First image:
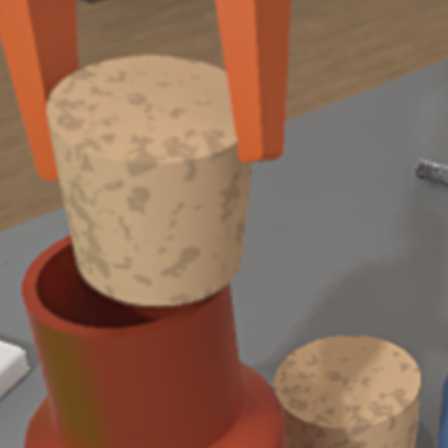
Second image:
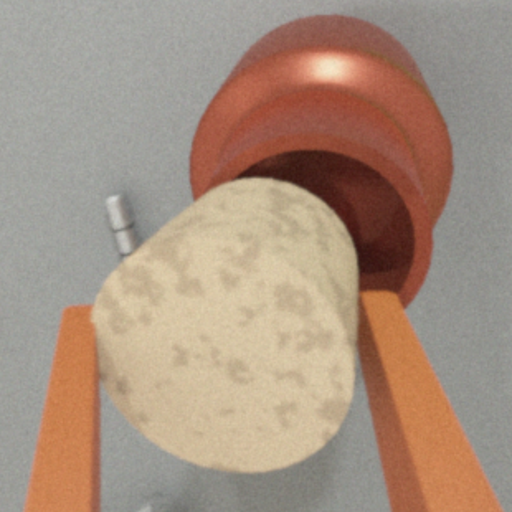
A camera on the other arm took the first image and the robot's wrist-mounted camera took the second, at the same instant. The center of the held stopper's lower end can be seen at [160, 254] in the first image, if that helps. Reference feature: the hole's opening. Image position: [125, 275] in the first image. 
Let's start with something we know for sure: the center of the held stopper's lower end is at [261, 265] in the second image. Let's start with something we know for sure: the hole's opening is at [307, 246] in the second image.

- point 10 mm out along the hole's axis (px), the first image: [115, 225]
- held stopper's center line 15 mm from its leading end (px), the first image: [156, 178]
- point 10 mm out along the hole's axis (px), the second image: [304, 274]
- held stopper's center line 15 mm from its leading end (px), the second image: [238, 311]
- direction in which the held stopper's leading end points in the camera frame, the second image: [0.38, -0.38, 0.84]
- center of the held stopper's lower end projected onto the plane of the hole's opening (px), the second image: [263, 254]
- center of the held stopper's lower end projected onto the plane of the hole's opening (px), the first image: [163, 275]

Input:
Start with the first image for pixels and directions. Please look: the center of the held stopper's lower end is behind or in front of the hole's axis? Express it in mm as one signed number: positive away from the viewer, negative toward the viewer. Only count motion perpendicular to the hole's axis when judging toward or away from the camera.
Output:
-1.9

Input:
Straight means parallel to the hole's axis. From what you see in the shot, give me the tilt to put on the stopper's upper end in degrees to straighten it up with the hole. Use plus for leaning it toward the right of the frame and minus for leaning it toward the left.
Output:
-5°

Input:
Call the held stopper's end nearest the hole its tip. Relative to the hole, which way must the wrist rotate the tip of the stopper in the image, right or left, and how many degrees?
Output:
Right, 5 degrees

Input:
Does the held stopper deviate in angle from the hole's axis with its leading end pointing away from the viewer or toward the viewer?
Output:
away

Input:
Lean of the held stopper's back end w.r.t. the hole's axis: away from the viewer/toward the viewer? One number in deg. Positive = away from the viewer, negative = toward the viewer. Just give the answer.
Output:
-3

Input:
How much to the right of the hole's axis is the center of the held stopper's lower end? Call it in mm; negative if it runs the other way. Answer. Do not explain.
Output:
+6.5

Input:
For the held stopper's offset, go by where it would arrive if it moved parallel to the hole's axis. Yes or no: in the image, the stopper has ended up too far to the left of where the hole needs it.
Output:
No
